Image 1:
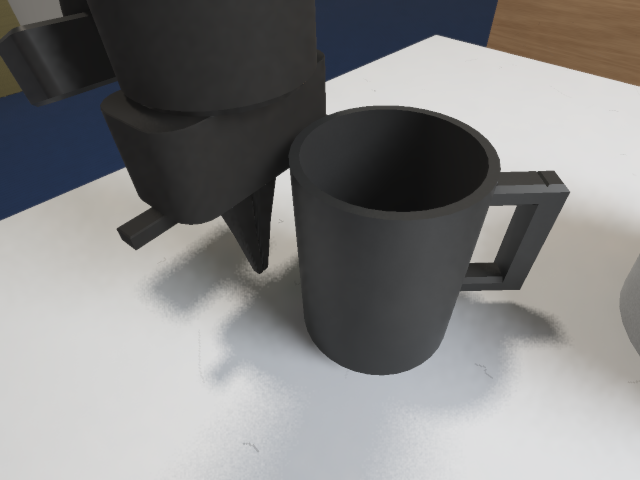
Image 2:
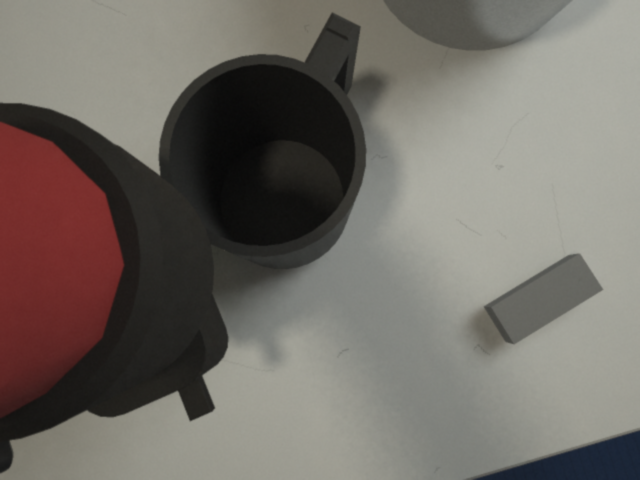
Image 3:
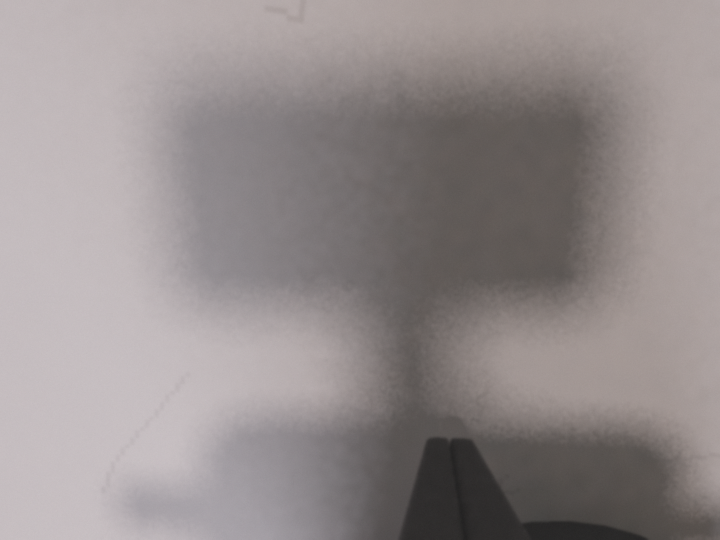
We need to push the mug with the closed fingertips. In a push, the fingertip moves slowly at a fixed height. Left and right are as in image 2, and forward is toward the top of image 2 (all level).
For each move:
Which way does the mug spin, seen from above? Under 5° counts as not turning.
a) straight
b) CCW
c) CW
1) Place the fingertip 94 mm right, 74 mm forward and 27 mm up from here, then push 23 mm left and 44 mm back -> c
